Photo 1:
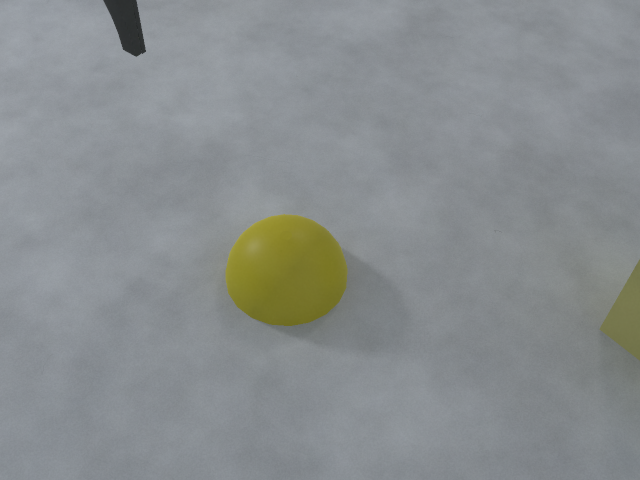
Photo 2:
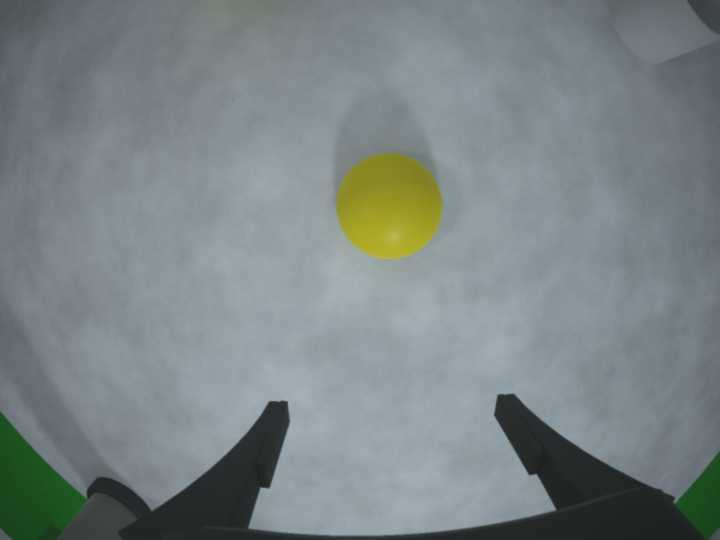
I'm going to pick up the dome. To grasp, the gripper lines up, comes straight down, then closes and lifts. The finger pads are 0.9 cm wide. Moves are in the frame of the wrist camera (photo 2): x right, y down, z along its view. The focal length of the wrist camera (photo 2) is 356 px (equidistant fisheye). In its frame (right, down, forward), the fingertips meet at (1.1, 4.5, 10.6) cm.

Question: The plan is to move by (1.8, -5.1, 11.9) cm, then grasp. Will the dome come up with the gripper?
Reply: No
